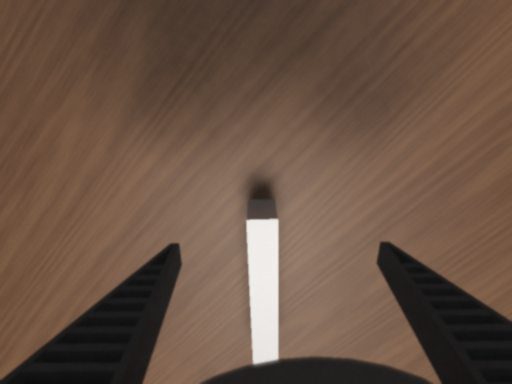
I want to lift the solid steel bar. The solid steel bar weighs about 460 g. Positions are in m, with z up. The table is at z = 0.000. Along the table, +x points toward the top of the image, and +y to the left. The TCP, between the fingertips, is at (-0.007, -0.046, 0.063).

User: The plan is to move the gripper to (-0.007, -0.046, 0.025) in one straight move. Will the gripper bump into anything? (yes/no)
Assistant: no

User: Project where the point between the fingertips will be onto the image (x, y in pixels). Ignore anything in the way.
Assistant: (274, 214)

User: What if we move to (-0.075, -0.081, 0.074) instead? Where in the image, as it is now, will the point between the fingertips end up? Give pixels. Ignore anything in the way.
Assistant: (345, 374)
